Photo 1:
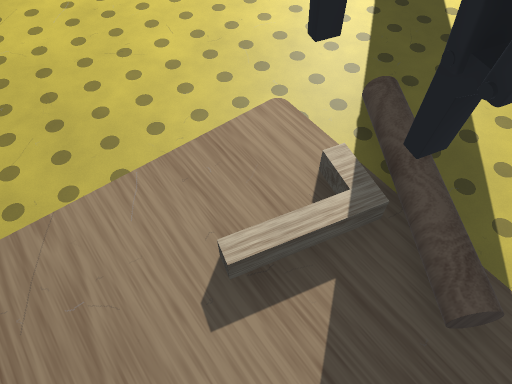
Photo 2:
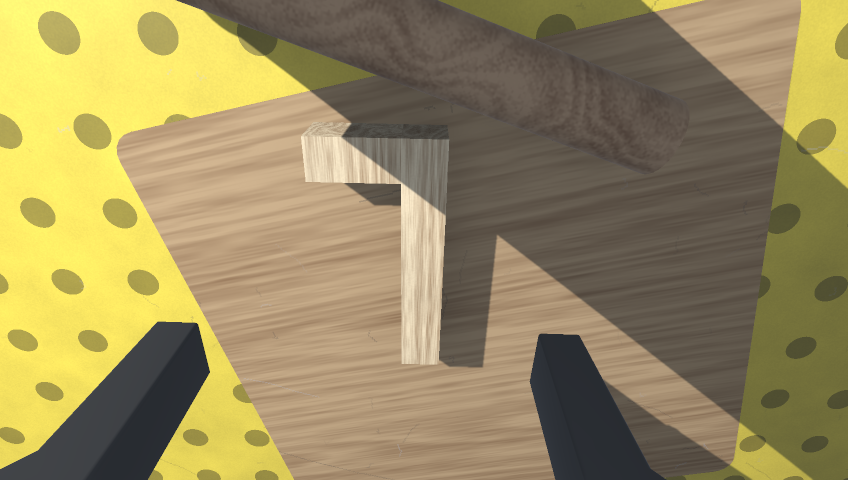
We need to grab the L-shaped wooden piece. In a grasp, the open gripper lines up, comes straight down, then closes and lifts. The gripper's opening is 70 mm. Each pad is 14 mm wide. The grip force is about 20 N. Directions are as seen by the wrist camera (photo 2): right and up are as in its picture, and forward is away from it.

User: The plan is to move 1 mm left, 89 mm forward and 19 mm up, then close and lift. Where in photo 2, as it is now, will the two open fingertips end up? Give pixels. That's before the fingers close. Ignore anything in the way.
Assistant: [306, 250] and [478, 255]

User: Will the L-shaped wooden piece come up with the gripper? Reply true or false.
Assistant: true

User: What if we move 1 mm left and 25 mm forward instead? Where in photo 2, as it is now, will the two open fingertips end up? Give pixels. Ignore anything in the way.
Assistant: [243, 327] and [506, 335]

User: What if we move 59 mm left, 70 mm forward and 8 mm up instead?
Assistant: [133, 281] and [326, 287]

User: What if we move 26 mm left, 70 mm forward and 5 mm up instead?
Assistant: [222, 289] and [415, 296]

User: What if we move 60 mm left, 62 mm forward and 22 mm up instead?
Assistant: [117, 244] and [319, 250]

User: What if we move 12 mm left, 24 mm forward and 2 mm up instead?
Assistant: [204, 319] and [468, 328]

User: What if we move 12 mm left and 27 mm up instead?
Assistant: [149, 223] and [479, 233]
